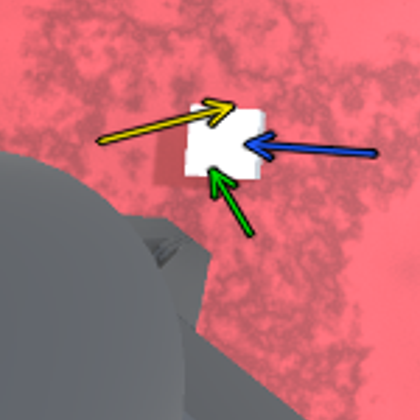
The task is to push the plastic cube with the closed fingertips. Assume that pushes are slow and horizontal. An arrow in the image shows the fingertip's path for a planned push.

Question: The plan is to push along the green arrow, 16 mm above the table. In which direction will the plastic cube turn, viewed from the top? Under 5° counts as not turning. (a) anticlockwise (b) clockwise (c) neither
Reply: b
